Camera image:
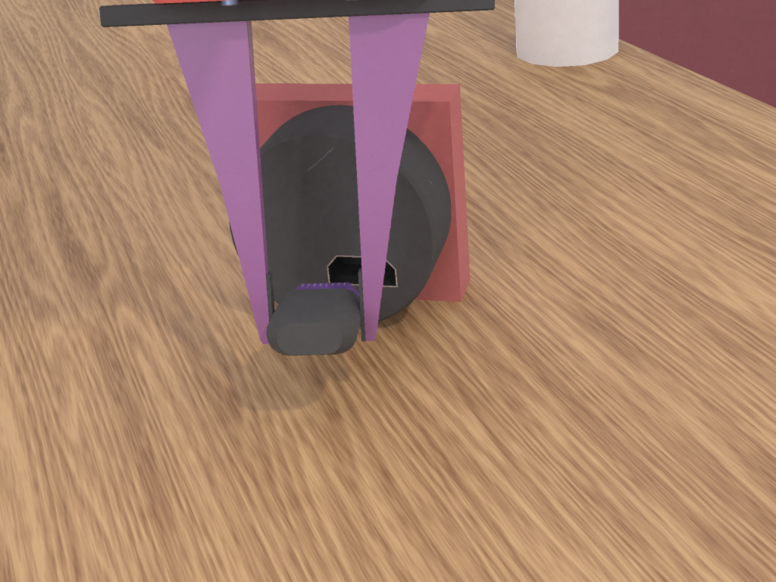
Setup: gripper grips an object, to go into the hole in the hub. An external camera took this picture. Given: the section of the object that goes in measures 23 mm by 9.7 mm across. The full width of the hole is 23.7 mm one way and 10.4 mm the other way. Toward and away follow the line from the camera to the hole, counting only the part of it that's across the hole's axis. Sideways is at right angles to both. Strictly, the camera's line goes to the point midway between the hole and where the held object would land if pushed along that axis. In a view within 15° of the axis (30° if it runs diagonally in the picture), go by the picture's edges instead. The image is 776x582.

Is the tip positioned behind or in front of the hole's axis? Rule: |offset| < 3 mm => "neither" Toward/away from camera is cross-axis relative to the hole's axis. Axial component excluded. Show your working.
Tip at (325, 297), hole at (361, 270)
Gap along the axis ≈ 19.5 mm
Pushed straight in, it lands at (341, 270)
Its miss has a component of 9.3 px away from the viewer
Scale that way ≈ 2.48 px/mm
Offset = 9.3 / 2.48 = 3.8 mm
Answer: Behind
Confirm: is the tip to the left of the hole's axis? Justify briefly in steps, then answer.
Tip at (325, 297), hole at (361, 270)
Gap along the axis ≈ 19.5 mm
Pushed straight in, it lands at (341, 270)
Its miss has a component of 17.6 px to the left
Scale that way ≈ 2.93 px/mm
Offset = 17.6 / 2.93 = 6.0 mm
Answer: Yes
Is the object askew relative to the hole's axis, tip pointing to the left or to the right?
Left
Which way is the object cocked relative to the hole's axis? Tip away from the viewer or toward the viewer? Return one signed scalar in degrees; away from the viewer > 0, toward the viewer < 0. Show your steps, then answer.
Tip at (325, 297)
30 mm back along its center line: (315, 322)
If it were straight, that would be at (297, 344)
The difference has a component of 24.9 px toward the viewer
At about 2.66 px/mm, that's 24.9 / 2.66 = 9.4 mm
Its tail end leans asin(9.4 / 30) = 18° that way, so its tip points away from the viewer
Answer: +18
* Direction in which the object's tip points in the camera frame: [0.04, -0.25, 0.97]
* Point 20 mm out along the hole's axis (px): (345, 299)
